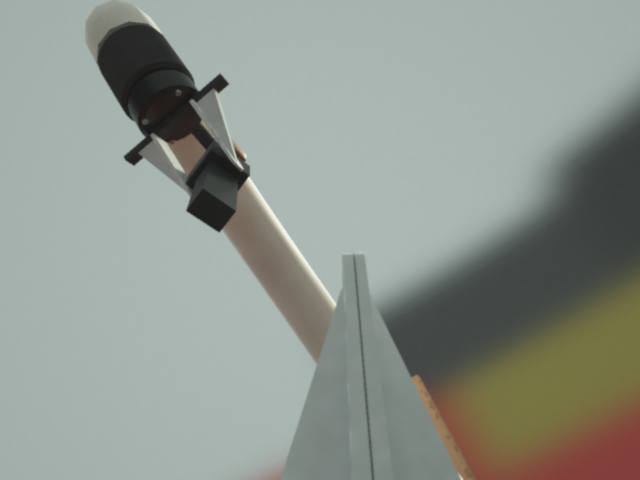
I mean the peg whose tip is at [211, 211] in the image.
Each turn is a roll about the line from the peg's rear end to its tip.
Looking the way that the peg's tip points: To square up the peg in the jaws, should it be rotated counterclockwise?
yes

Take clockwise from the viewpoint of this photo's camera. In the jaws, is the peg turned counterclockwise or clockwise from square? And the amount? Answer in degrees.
13 degrees counterclockwise

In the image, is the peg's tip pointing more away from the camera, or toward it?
toward

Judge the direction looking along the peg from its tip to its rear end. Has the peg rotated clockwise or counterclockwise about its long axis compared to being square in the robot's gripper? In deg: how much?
13 degrees counterclockwise
